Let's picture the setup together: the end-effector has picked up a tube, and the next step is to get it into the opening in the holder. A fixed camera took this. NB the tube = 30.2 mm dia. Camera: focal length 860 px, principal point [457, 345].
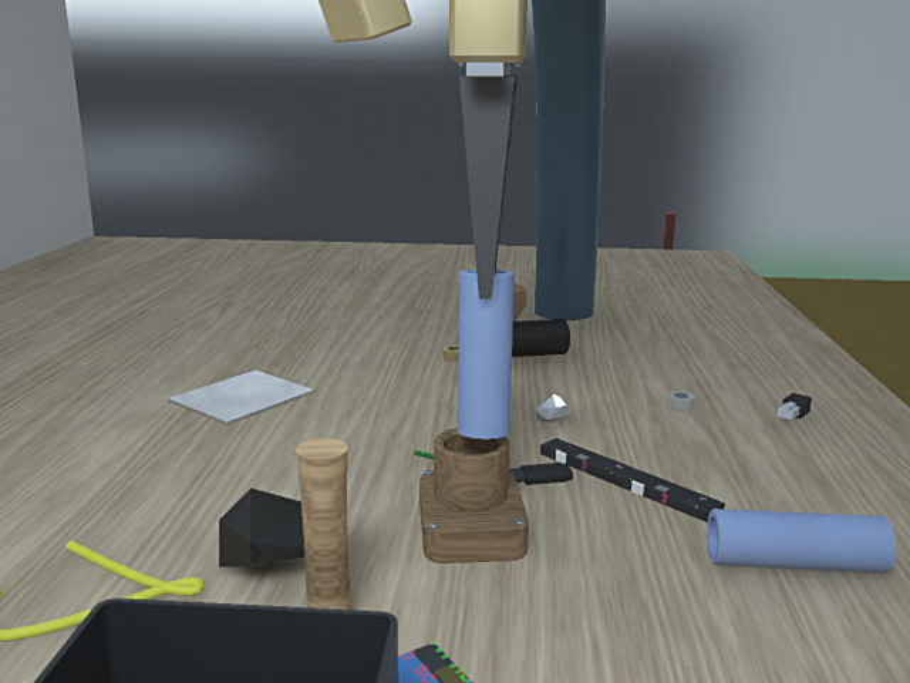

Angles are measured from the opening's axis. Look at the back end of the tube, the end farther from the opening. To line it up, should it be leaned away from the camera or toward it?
Toward it
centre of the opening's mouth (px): [471, 441]
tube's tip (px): [483, 431]
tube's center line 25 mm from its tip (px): [484, 388]
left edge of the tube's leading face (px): [457, 430]
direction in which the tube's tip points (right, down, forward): [-0.01, 0.98, 0.18]
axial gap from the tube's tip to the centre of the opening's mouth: 8 mm
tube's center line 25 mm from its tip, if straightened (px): [484, 390]
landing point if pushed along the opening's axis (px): [483, 443]
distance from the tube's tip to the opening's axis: 7 mm
